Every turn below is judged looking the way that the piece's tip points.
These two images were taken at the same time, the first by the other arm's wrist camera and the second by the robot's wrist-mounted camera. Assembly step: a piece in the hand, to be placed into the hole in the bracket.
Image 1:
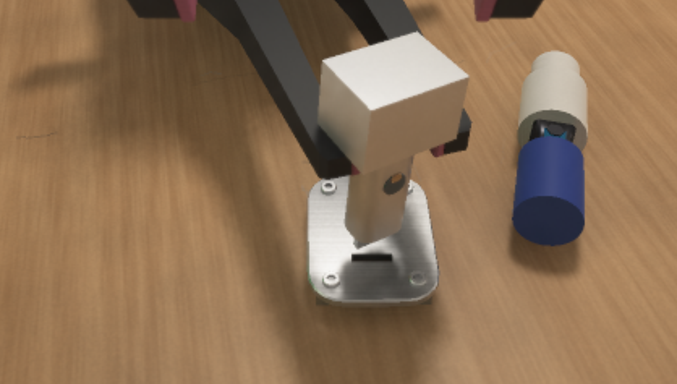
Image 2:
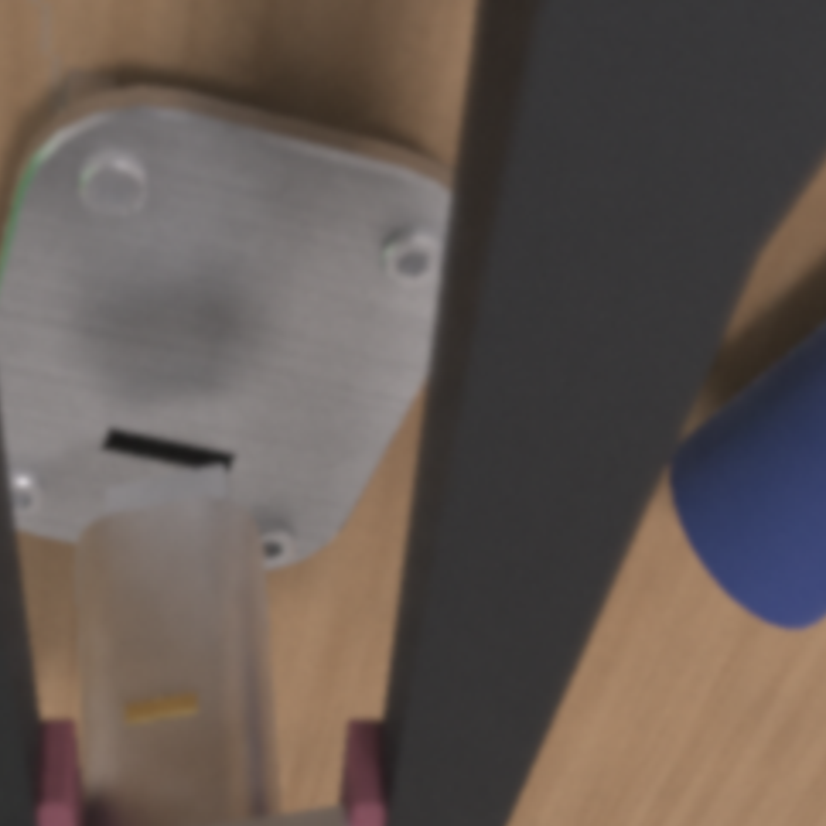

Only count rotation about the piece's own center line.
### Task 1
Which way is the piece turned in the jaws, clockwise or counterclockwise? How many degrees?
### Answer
13° counterclockwise

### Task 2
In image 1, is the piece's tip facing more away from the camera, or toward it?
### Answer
away

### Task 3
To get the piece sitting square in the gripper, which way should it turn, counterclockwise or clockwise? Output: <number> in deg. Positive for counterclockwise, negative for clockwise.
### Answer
-13
